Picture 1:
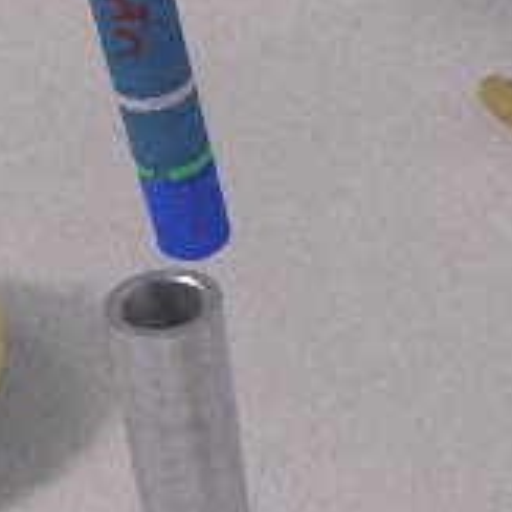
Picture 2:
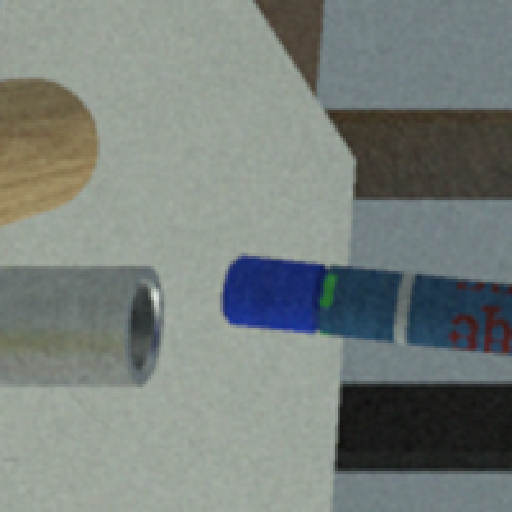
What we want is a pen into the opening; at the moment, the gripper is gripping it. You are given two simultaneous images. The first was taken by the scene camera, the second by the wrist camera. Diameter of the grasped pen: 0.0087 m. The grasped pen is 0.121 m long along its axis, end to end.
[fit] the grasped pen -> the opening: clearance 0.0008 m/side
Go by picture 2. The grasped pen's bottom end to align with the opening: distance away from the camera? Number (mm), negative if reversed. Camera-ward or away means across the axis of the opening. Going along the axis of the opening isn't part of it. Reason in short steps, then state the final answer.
Picture 2: leading end at (228, 288), opening at (144, 325)
Picture 1: leading end at (196, 243), opening at (163, 301)
Let g be the gap along the axis, d the offset away from picture 2's camera, and s the offset downward in picture 2
s ≈ -4.4 mm
In picture 2 it looks 9.6 mm out along the axis: 0.95 g + 0.31 d = 9.6
In picture 1 it looks 6.2 mm out along the axis: 0.82 g - 0.56 d - 0.09 s = 6.2
Solving: g = 9.1 mm, d = 3.0 mm
Answer: -3.0
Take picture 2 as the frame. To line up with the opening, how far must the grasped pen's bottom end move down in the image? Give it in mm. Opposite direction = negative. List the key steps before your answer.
Leading end at (228, 288), opening at (144, 325)
Gap along the axis ≈ 9.1 mm
Pushed straight in, it lands at (155, 288)
Its miss has a component of 36.6 px up in the image
Scale that way ≈ 8.34 px/mm
Offset = 36.6 / 8.34 = 4.4 mm
Answer: 4.4
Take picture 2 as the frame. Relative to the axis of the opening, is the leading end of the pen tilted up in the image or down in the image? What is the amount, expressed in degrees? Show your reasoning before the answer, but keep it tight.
Leading end at (228, 288)
30 mm back along its center line: (470, 315)
If it were straight, that would be at (471, 288)
The difference has a component of 26.3 px down in the image
At about 8.22 px/mm, that's 26.3 / 8.22 = 3.2 mm
Its rear end leans asin(3.2 / 30) = 6° that way, so its leading end points up in the image
Answer: Up, 6°
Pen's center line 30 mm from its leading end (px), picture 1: (136, 17)
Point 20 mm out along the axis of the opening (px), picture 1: (140, 157)
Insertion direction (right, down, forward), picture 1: [0.03, 0.76, 0.65]
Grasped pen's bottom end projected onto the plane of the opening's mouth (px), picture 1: (205, 307)
